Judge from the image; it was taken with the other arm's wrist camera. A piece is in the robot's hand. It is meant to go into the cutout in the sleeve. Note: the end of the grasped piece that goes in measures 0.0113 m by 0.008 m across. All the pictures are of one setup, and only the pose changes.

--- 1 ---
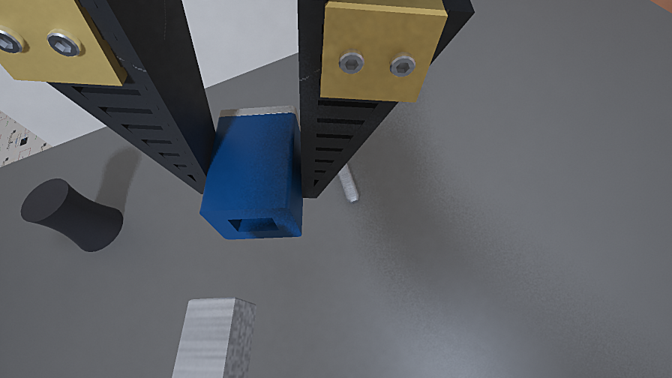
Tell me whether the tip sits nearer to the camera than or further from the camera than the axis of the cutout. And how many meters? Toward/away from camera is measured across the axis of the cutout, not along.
nearer, 0.0115 m
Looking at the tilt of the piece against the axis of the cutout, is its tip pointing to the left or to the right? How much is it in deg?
right, 2 deg
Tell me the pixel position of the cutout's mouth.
x=254, y=225
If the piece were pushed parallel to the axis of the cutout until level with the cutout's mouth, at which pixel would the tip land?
x=237, y=205
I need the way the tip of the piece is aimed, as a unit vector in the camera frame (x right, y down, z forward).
[0.02, -0.88, 0.48]

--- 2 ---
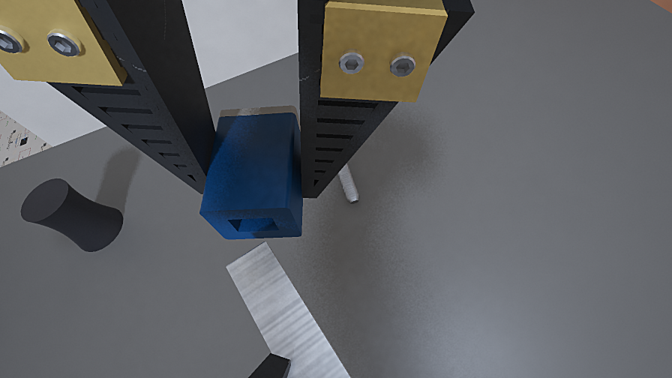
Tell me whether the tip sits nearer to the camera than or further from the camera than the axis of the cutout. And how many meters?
nearer, 0.0003 m
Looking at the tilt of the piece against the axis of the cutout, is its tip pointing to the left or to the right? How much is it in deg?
left, 32 deg
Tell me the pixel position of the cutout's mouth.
x=254, y=225
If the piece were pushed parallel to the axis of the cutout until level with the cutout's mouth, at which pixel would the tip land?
x=253, y=224
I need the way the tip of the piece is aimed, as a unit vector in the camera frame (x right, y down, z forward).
[-0.57, -0.69, 0.45]

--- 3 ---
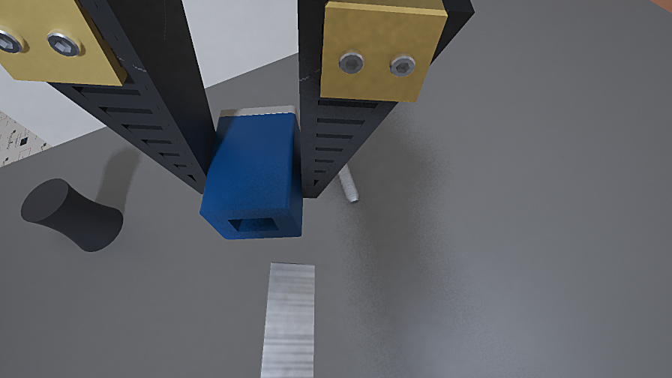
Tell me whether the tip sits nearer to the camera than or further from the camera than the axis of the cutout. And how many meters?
further, 0.0010 m
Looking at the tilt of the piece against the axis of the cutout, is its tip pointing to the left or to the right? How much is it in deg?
0 deg
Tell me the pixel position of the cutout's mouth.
x=254, y=225
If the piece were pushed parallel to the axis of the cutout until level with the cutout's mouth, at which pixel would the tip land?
x=293, y=229
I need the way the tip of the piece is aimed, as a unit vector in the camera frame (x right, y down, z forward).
[-0.02, -0.83, 0.56]

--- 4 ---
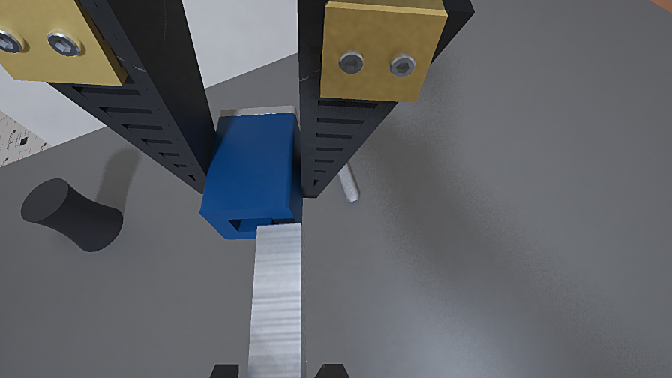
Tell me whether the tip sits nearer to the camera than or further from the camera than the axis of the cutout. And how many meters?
nearer, 0.0038 m
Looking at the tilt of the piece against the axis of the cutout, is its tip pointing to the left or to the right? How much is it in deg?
left, 2 deg
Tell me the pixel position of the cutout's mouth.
x=254, y=225
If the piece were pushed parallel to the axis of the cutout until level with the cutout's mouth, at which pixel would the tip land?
x=282, y=221
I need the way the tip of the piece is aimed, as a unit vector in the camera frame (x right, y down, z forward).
[-0.05, -0.88, 0.47]

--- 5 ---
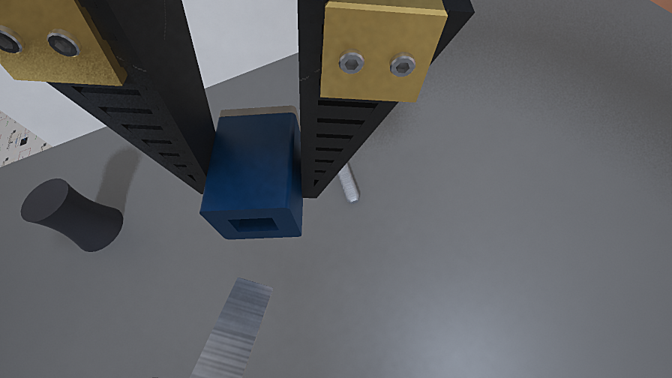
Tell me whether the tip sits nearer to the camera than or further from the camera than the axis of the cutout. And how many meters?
further, 0.0221 m
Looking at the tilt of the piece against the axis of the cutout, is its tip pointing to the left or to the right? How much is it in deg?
right, 14 deg
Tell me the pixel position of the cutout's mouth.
x=254, y=225
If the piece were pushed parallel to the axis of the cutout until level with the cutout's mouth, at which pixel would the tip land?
x=257, y=251
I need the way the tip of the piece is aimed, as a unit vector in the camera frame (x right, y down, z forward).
[0.12, -0.53, 0.84]

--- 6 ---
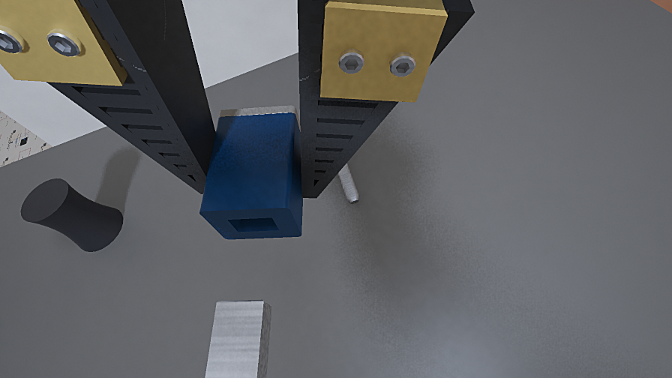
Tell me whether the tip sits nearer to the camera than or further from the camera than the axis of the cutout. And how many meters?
0.0000 m
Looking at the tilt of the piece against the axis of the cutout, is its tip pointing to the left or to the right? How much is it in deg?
0 deg
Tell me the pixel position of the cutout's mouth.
x=254, y=225
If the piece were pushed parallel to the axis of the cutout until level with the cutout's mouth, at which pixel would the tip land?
x=254, y=225
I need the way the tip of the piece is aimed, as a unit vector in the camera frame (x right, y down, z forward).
[-0.01, -0.87, 0.49]

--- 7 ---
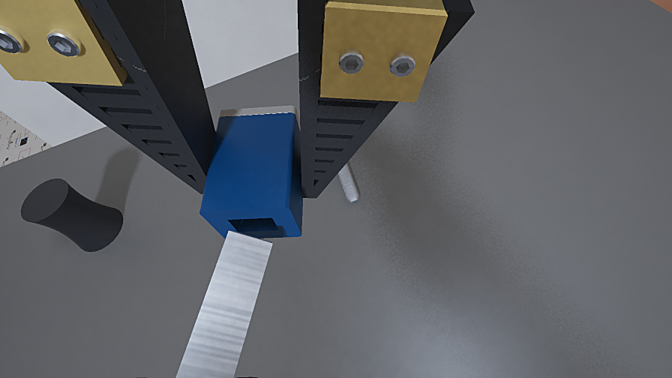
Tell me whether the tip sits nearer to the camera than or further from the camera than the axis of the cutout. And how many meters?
nearer, 0.0023 m
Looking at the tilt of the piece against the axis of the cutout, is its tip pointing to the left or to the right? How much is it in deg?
right, 11 deg
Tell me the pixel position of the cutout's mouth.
x=254, y=225
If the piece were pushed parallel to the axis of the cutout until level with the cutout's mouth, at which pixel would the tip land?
x=251, y=221
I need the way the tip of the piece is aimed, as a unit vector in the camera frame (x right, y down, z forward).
[0.19, -0.87, 0.44]

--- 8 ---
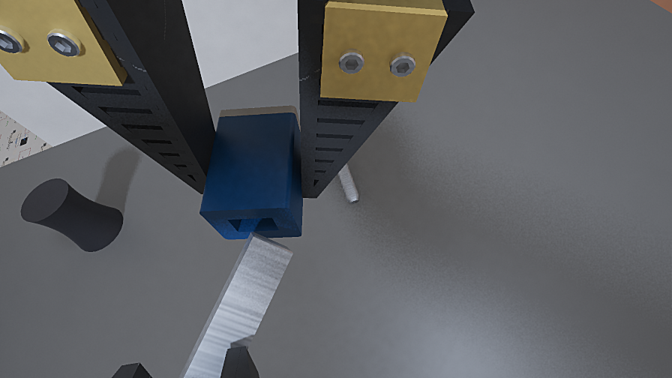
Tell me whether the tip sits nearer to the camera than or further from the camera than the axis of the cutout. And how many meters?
nearer, 0.0012 m
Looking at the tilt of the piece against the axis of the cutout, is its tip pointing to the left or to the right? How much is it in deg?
right, 20 deg
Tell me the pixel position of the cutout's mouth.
x=254, y=225
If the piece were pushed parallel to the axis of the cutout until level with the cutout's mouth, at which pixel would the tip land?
x=273, y=224
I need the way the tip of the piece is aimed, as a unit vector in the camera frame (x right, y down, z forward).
[0.42, -0.90, 0.12]
